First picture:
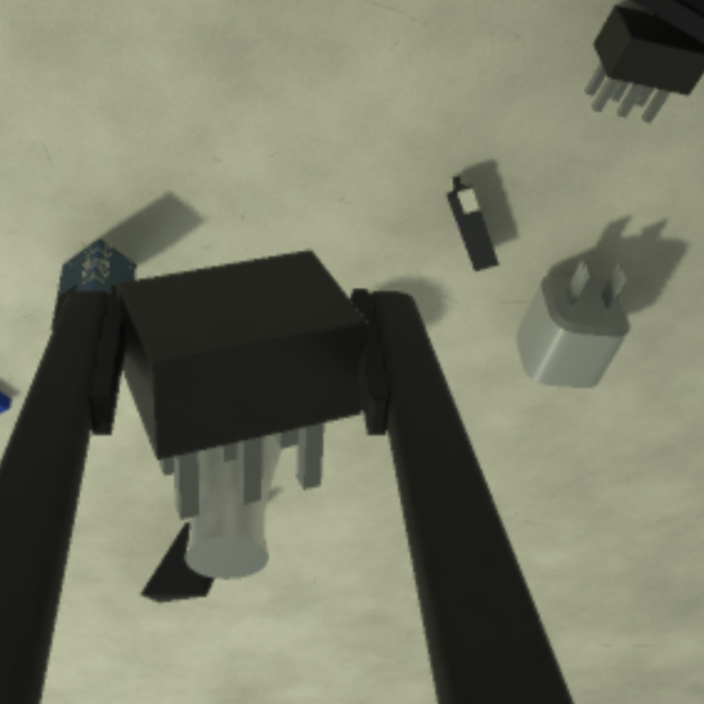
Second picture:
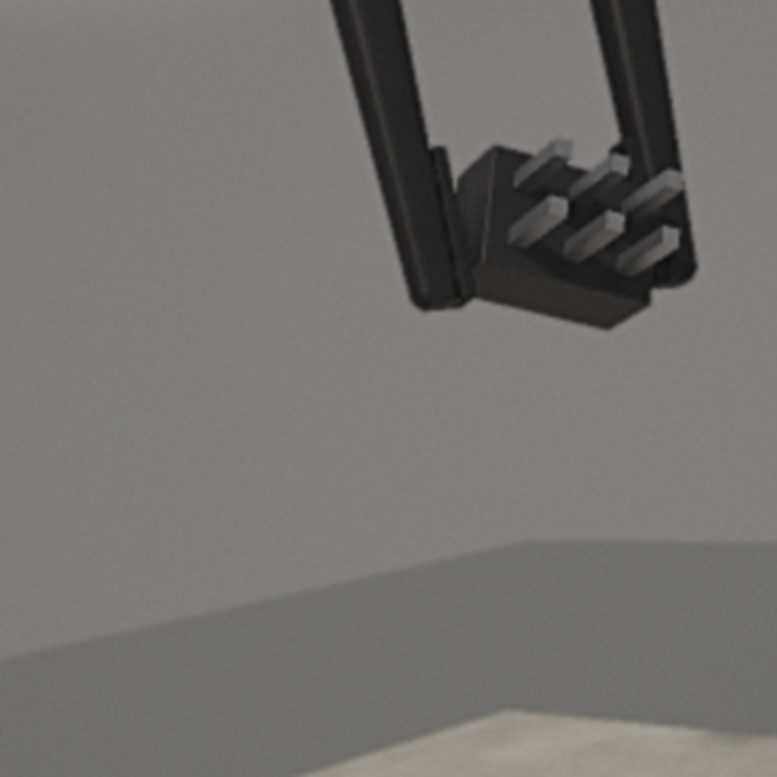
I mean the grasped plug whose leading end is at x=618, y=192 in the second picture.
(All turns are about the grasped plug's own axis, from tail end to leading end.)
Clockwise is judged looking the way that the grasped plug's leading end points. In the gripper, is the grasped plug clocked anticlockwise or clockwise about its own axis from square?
anticlockwise

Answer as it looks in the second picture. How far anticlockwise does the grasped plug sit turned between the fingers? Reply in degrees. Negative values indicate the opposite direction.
-19

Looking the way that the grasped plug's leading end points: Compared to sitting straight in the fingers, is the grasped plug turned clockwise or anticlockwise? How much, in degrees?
anticlockwise, 19 degrees

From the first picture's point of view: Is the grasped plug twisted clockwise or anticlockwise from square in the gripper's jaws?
anticlockwise
